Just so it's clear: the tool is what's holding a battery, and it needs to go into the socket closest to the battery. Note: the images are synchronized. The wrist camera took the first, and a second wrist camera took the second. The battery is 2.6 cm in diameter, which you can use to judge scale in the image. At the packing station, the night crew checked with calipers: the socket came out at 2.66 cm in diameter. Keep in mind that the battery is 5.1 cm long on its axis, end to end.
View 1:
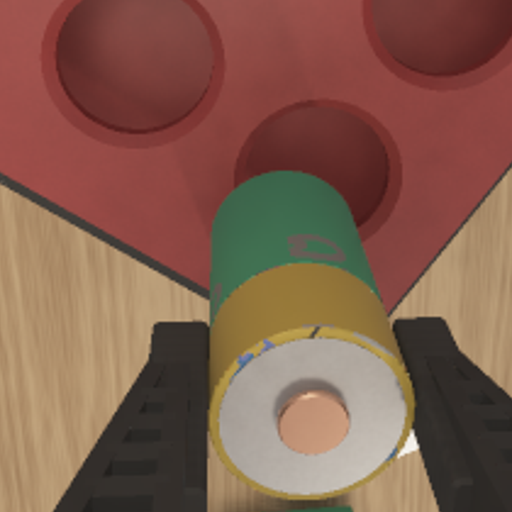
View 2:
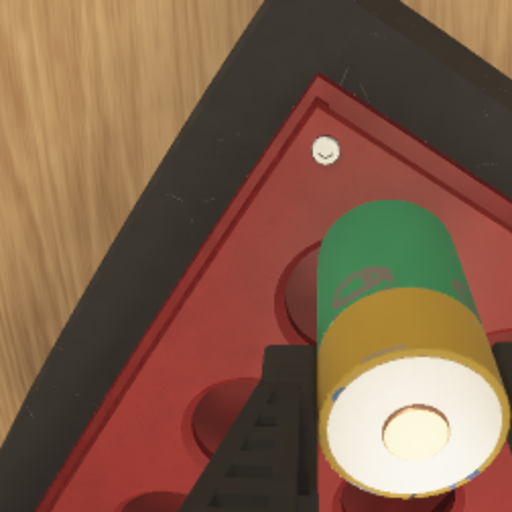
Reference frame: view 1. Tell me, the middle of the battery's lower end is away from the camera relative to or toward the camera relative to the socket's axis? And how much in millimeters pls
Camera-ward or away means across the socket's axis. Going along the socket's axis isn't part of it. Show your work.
View 1: tip at [283, 236], socket at [318, 180]
View 2: tip at [387, 263], socket at [352, 305]
Let g be the gap along the axis, d the offset away from view 1's camera, and s the offset to the right in view 1
s ≈ -8.5 mm
In view 1 it looks 7.9 mm out along the axis: 0.41 g + 0.91 d + 0.06 s = 7.9
In view 2 it looks -7.4 mm out along the axis: 0.49 g - 0.86 d + 0.14 s = -7.4
Solving: g = 2.0 mm, d = 8.3 mm
So: away, 8.3 mm
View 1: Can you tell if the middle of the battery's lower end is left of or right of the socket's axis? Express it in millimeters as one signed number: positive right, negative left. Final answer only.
-8.5
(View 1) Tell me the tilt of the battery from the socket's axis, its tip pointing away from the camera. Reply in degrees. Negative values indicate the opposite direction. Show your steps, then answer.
If it were straight, the battery would be seen about 27° from end-on
It's seen about 27° from end-on
Its back end leans 27 - 27 = 0°
So: 0
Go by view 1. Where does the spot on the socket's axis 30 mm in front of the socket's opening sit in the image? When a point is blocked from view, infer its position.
[342, 260]
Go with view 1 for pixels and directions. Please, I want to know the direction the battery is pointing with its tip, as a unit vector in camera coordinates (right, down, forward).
[-0.08, -0.32, 0.94]
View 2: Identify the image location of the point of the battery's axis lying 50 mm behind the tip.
[415, 429]
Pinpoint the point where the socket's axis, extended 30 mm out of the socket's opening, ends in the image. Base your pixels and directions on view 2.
[359, 396]
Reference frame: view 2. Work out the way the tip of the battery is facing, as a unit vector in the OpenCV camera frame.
[-0.08, -0.32, 0.94]
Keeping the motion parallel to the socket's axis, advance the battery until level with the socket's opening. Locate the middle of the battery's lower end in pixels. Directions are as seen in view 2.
[386, 258]
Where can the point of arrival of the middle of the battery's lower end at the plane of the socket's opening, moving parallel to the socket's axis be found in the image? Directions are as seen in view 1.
[282, 231]
